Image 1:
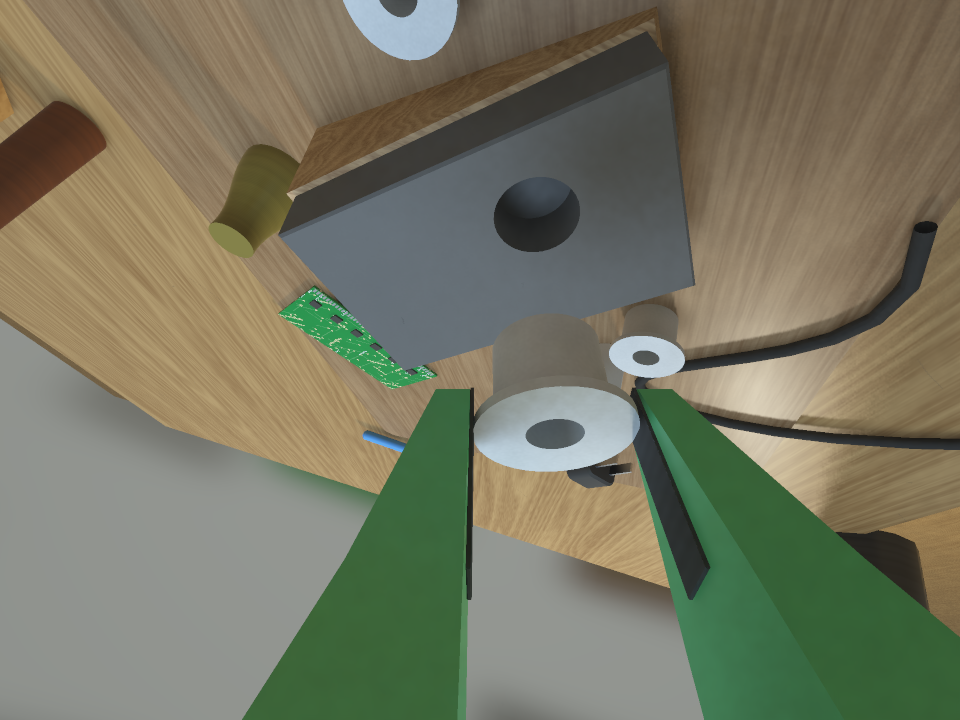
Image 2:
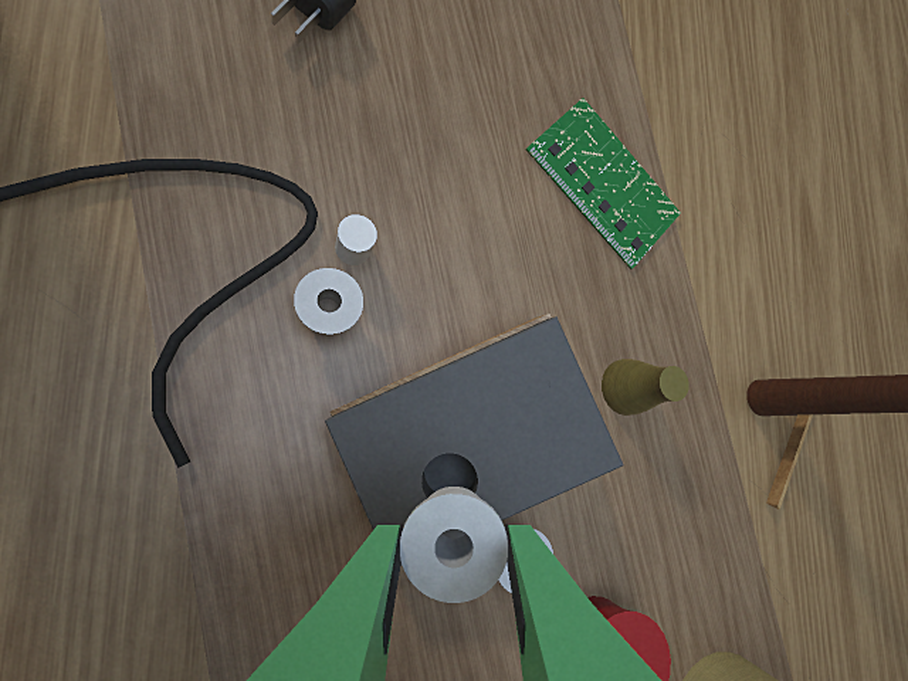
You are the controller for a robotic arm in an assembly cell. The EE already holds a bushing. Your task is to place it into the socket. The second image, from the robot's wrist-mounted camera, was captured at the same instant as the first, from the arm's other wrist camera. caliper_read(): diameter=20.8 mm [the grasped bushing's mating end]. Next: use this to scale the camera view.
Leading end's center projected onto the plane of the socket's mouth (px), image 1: (529, 219)
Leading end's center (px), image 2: (454, 521)
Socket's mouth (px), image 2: (449, 481)
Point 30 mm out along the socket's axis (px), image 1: (547, 298)
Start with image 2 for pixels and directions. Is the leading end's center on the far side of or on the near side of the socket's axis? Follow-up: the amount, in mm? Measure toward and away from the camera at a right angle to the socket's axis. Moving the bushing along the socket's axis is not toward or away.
Near side, 0.8 mm
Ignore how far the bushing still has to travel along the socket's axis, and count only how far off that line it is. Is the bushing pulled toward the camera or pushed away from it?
pulled
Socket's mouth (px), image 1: (536, 217)
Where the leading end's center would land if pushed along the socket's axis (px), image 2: (454, 479)
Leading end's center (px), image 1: (545, 351)
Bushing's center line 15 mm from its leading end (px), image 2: (454, 542)
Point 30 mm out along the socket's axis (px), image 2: (449, 507)
